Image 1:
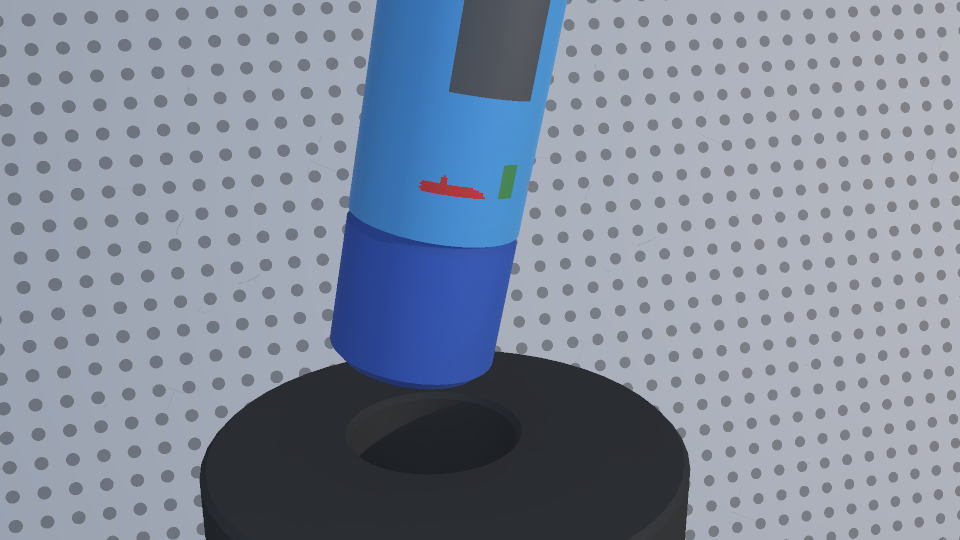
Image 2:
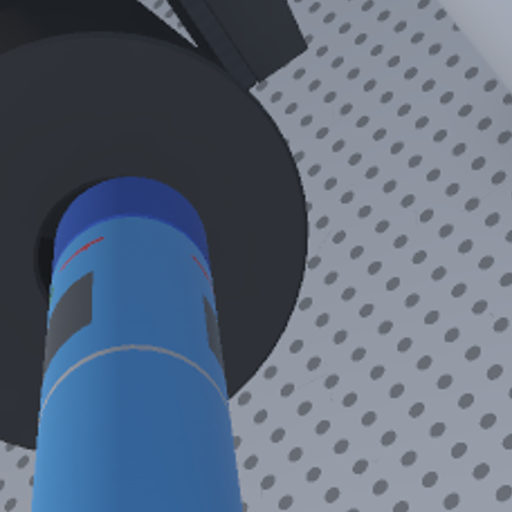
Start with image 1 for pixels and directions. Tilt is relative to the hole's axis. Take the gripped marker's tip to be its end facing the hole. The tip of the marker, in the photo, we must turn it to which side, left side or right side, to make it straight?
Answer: right
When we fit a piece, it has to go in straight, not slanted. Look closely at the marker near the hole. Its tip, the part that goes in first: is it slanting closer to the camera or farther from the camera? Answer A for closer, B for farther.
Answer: B
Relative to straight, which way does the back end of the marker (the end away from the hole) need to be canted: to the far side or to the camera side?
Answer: Far side
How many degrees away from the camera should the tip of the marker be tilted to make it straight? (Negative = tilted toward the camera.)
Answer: -3.2°
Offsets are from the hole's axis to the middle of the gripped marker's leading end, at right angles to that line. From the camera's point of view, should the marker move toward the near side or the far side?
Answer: Toward the far side.
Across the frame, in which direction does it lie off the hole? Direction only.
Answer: left
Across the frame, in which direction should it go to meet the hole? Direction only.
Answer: right
